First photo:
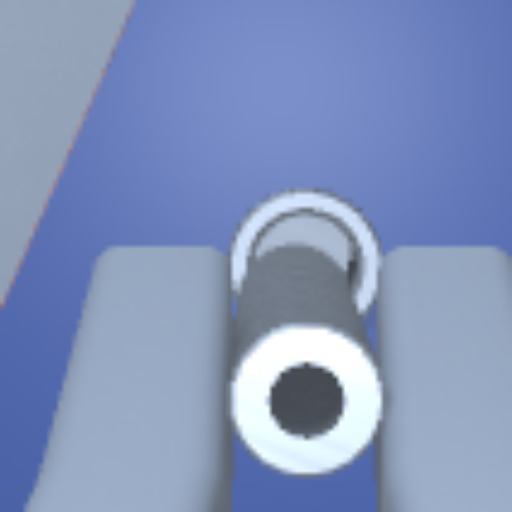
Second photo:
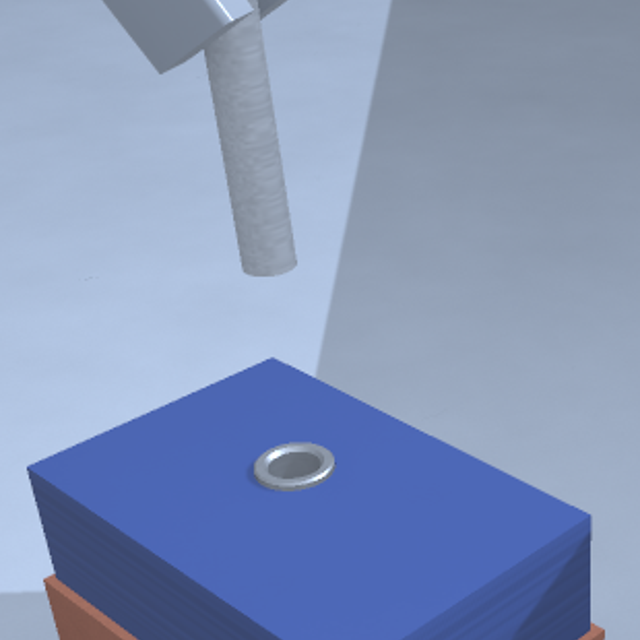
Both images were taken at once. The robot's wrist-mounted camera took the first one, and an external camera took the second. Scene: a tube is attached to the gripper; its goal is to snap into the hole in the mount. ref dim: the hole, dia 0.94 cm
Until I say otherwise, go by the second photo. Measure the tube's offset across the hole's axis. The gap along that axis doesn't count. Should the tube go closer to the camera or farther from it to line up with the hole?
Closer
